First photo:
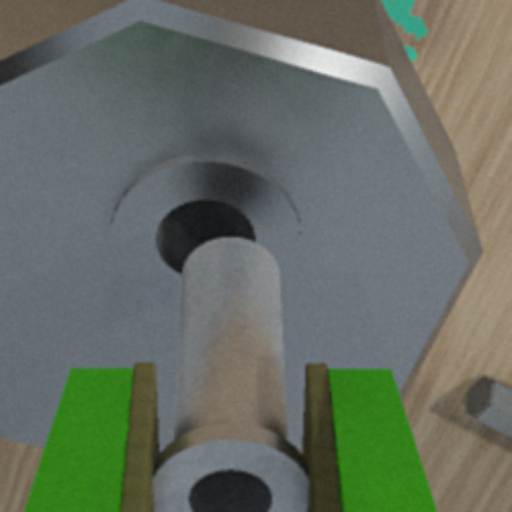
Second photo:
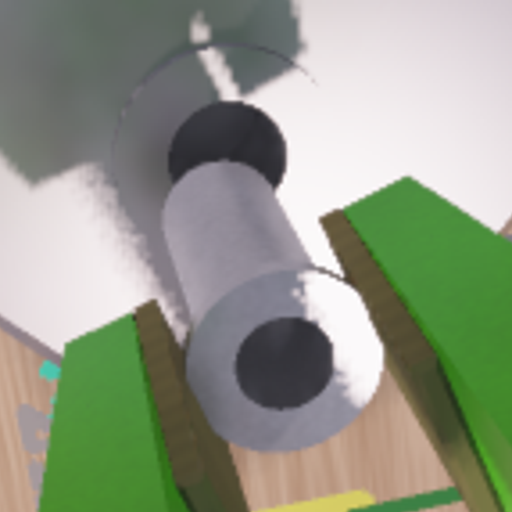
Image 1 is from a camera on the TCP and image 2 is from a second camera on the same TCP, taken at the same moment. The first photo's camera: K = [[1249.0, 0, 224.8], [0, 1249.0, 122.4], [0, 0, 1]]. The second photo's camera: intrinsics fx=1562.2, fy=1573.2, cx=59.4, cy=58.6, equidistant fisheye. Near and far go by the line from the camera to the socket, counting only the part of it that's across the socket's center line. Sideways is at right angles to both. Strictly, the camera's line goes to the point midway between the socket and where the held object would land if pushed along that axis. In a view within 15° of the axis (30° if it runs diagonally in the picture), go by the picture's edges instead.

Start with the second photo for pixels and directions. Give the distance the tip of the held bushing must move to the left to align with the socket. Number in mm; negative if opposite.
-3.0

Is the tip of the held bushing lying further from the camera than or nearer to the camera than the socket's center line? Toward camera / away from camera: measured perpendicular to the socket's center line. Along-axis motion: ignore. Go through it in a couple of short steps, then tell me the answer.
The second photo: leading end at (221, 217), socket at (228, 160)
The first photo: leading end at (230, 276), socket at (205, 240)
Let g be the gap along the axis, d the offset away from the second photo's camera, and s the offset to the right in the second photo
s ≈ -3.0 mm
In the second photo it looks 4.4 mm out along the axis: 0.32 g + 0.95 d + 0.03 s = 4.4
In the first photo it looks 4.0 mm out along the axis: 0.6 g - 0.8 d + 0.03 s = 4.0
Solving: g = 9.1 mm, d = 1.7 mm
=> further
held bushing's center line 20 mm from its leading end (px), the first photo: (230, 401)
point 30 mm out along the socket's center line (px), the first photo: (199, 423)
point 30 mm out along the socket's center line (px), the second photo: (283, 266)
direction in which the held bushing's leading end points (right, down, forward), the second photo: [-0.05, -0.24, 0.97]
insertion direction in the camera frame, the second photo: [-0.04, -0.22, 0.97]
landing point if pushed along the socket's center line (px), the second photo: (208, 188)
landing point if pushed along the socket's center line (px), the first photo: (231, 229)
